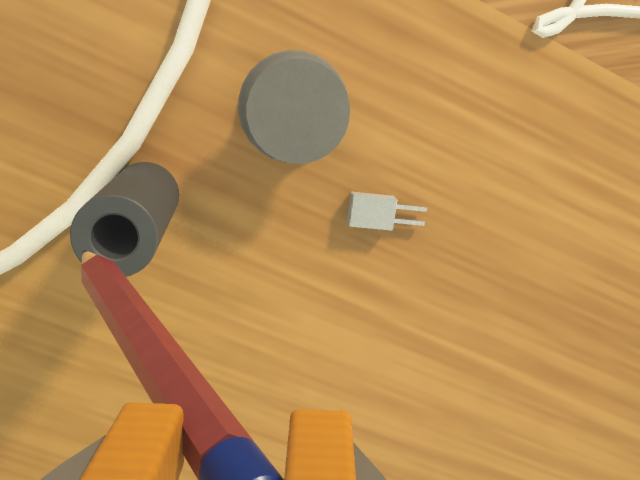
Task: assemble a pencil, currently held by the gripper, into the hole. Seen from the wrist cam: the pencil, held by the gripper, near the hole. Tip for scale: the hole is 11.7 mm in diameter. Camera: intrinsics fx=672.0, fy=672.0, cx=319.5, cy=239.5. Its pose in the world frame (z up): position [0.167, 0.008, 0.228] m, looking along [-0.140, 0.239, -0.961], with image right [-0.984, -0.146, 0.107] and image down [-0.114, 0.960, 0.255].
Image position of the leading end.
[84, 251]
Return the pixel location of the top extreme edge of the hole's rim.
[112, 215]
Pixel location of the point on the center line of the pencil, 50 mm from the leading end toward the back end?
[136, 328]
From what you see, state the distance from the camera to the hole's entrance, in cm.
17.9 cm
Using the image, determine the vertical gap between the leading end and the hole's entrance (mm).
8.4 mm
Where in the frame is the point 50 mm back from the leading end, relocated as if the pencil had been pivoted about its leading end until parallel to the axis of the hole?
[16, 331]
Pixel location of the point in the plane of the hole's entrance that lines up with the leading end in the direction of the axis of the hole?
[91, 242]
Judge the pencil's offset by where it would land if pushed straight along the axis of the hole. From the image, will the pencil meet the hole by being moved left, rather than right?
No
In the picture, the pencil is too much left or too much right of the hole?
Too much left
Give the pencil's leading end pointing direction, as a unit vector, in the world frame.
[0.39, 0.02, -0.92]
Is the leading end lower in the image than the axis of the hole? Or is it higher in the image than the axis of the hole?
Lower
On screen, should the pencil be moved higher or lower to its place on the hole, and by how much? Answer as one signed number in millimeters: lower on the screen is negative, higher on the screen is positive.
+1.3 mm
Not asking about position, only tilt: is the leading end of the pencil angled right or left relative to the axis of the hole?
Left
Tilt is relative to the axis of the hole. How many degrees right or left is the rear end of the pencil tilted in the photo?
23° right.
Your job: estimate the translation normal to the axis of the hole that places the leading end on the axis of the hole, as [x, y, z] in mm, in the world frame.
[-5.4, -2.1, 0.0]
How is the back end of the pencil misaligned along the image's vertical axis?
Tilted down
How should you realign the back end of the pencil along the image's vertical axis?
Tilt it up
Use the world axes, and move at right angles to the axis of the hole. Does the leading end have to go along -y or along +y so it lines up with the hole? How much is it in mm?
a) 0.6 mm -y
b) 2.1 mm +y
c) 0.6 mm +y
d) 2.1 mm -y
d
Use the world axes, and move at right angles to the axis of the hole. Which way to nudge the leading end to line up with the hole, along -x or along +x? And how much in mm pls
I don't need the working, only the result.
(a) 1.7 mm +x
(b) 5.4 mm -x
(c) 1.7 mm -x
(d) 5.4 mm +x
b
